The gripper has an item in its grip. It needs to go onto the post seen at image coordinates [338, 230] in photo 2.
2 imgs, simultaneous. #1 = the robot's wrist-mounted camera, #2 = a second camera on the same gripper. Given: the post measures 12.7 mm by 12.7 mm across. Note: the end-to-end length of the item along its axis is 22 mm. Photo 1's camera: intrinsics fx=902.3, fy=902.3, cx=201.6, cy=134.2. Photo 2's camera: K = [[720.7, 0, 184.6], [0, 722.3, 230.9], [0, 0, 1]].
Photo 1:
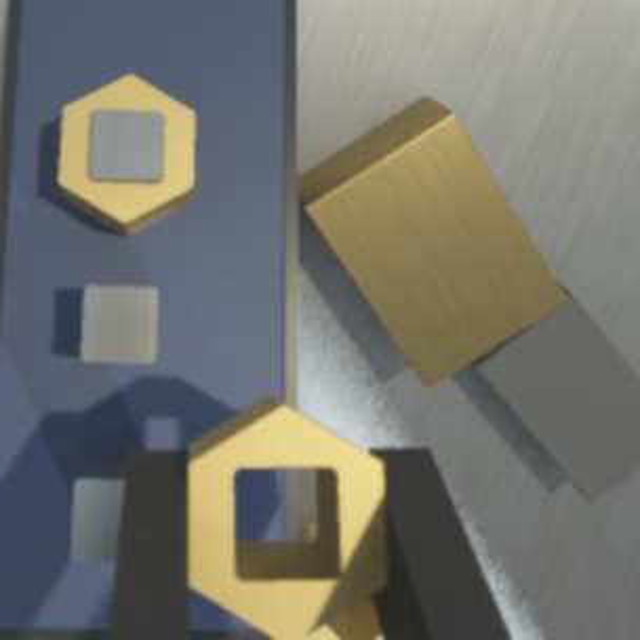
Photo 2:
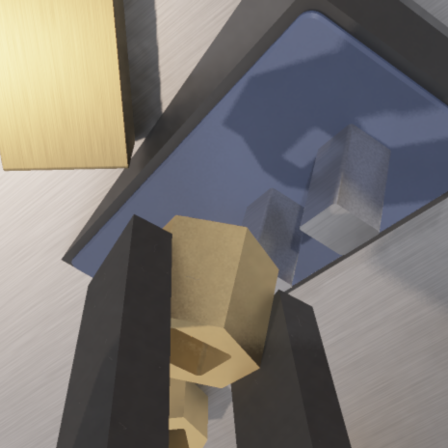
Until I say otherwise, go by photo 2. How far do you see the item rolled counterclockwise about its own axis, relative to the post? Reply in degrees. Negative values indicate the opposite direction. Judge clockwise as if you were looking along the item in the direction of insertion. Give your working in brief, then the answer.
Across its leading end, its midline runs from [160, 229] to [260, 281]
Matched to the post, that would run from [161, 229] to [259, 282]
So it's rolled about 2° counterclockwise
Answer: 2
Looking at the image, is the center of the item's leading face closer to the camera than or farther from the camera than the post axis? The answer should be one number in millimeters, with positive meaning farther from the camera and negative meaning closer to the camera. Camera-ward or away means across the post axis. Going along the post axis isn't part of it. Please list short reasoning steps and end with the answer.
Leading end at [211, 256], post at [338, 230]
Gap along the axis ≈ 18.1 mm
Pushed straight on, it lands at [232, 191]
Its miss has a component of 12.9 px closer to the camera
Scale that way ≈ 2.97 px/mm
Offset = 12.9 / 2.97 = 4.3 mm
Answer: -4.3
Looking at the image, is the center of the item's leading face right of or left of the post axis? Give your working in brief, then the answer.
Leading end at [211, 256], post at [338, 230]
Gap along the axis ≈ 18.1 mm
Pushed straight on, it lands at [232, 191]
Its miss has a component of 113.0 px left
Scale that way ≈ 4.63 px/mm
Offset = 113.0 / 4.63 = 24.4 mm
Answer: Left
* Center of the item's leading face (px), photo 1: [271, 493]
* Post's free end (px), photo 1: [111, 520]
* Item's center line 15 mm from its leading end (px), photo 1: [281, 512]
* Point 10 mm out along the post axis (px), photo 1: [109, 534]
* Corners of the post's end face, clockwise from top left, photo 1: [74, 479], [152, 480], [149, 563], [70, 562]
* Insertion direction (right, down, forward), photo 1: [-0.06, 0.22, 0.97]
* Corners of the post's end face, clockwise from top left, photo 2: [298, 228], [334, 202], [381, 232], [342, 256]
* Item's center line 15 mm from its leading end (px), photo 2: [194, 319]
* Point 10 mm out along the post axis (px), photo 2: [331, 266]
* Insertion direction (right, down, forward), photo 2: [0.27, -0.76, 0.59]
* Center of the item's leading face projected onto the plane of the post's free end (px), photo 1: [256, 474]
